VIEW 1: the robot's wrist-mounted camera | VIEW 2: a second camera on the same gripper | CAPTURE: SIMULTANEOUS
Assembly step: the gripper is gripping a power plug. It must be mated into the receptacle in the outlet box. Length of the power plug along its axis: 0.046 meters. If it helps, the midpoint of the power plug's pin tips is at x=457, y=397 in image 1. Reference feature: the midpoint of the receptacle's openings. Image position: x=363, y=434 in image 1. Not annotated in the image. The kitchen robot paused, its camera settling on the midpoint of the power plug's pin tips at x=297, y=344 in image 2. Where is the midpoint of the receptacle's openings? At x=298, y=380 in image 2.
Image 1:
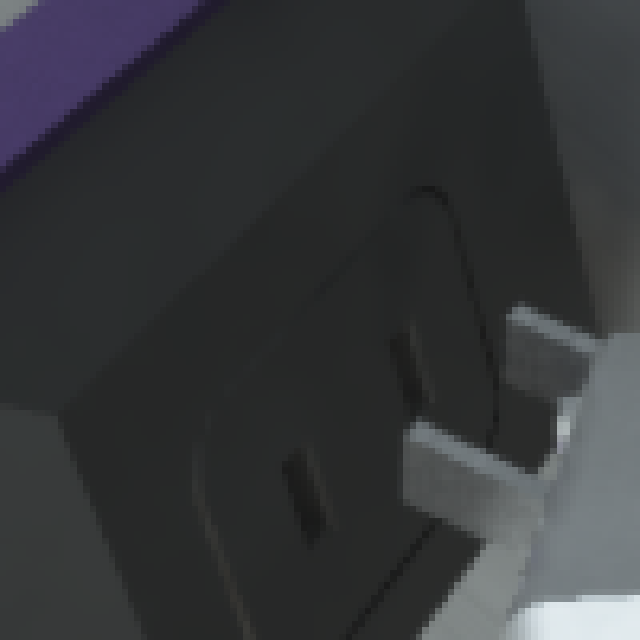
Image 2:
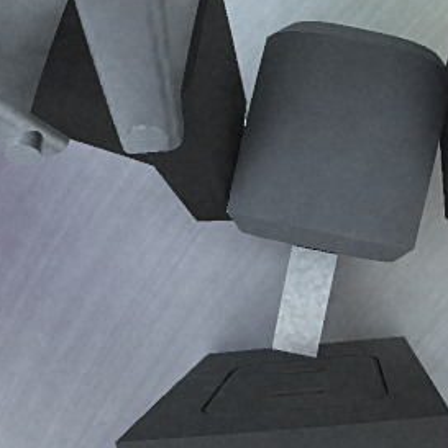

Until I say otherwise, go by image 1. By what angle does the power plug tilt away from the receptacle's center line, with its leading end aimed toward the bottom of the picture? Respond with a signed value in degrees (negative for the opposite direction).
-13
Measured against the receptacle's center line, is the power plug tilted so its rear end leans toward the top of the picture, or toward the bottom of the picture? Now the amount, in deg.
13° down
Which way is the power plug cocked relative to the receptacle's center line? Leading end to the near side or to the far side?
Near side
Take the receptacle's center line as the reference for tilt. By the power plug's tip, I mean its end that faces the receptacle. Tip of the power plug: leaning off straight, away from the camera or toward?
Toward
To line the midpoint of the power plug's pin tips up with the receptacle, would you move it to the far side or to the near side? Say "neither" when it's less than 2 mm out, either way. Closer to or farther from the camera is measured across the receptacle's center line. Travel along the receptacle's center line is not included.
Near side
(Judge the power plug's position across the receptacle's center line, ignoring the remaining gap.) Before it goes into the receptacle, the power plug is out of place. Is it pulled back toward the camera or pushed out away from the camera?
Pushed out
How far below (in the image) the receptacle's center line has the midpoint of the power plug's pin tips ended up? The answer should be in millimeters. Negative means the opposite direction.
-3.5
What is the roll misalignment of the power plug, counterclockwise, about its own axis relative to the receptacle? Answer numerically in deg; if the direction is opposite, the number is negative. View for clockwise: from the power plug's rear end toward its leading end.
0
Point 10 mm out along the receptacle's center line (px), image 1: x=491, y=458
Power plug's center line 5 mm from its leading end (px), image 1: x=520, y=427
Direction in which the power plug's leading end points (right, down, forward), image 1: [-0.90, -0.36, 0.25]
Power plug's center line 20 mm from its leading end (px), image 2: x=324, y=214
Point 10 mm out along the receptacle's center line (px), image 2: x=291, y=312
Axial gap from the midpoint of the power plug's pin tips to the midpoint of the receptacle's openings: 4.6 mm
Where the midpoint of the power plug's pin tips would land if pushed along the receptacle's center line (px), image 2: x=300, y=373
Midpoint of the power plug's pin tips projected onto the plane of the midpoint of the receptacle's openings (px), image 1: x=400, y=387
